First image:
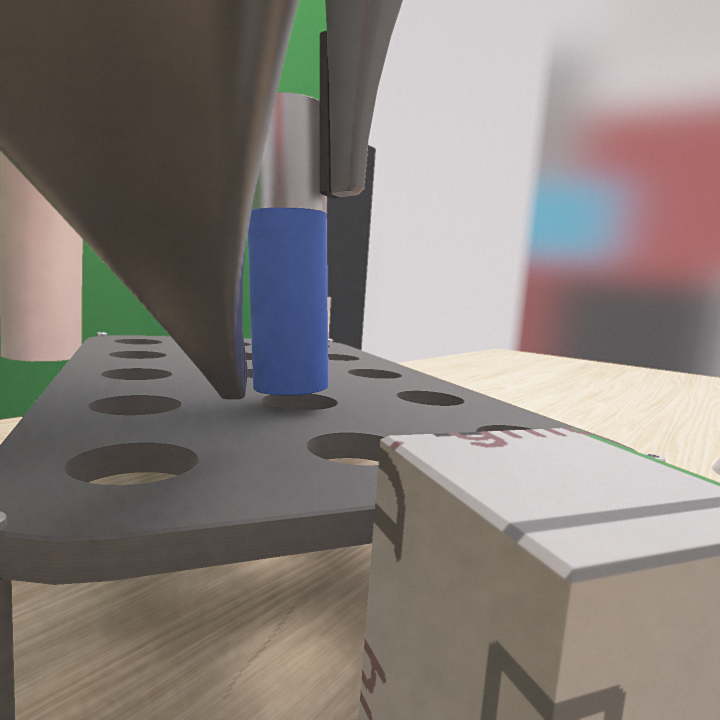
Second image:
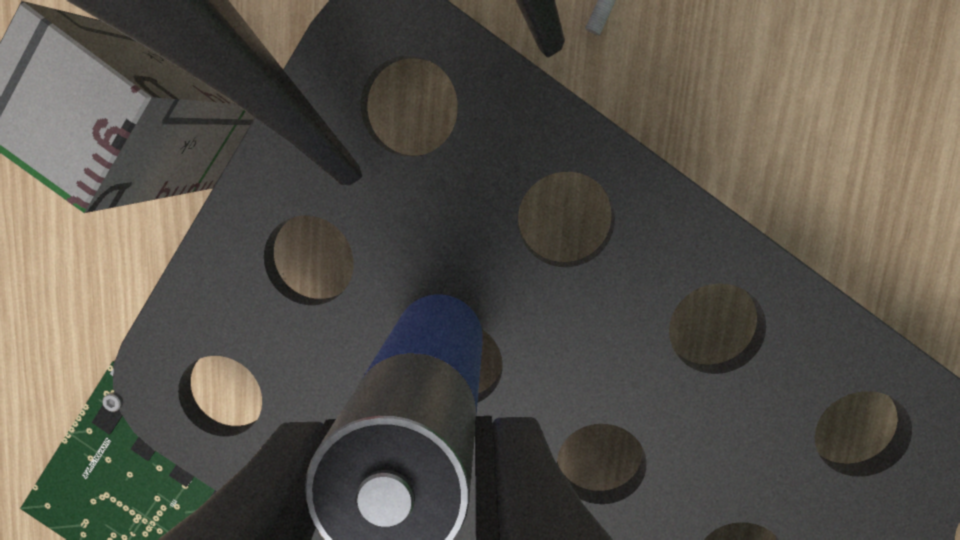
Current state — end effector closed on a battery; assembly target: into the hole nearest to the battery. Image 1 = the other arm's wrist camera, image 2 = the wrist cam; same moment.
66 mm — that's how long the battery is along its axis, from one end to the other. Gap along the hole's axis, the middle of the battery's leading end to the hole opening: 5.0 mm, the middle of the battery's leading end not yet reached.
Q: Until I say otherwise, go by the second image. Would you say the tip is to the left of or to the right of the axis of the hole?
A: left
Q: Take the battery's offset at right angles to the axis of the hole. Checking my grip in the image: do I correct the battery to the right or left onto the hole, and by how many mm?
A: Right, 6 mm
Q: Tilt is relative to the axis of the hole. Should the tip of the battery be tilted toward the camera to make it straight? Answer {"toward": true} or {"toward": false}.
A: {"toward": true}
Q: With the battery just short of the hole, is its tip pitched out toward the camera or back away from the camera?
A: Back away from the camera
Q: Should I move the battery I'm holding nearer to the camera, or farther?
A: I should move it farther.
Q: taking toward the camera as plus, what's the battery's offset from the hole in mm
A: +6 mm
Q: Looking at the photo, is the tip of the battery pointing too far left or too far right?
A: It's pointing too far left.
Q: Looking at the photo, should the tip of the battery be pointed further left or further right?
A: It should be pointed further right.
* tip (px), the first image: x=291, y=387
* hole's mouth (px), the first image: x=300, y=400
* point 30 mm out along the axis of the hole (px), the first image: x=306, y=285
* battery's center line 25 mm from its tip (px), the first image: x=288, y=284
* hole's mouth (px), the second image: x=457, y=364
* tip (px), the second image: x=439, y=336
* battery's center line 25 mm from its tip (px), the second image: x=426, y=375
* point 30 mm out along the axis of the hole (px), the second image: x=438, y=426
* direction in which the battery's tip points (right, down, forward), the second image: [0.03, -0.17, 0.99]
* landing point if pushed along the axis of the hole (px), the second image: x=442, y=329
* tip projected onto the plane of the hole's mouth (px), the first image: x=290, y=407
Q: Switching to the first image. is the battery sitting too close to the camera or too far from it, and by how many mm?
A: too close to the camera, 8 mm
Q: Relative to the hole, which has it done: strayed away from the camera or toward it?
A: toward
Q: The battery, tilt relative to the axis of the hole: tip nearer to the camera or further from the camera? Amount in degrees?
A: 1 degree further
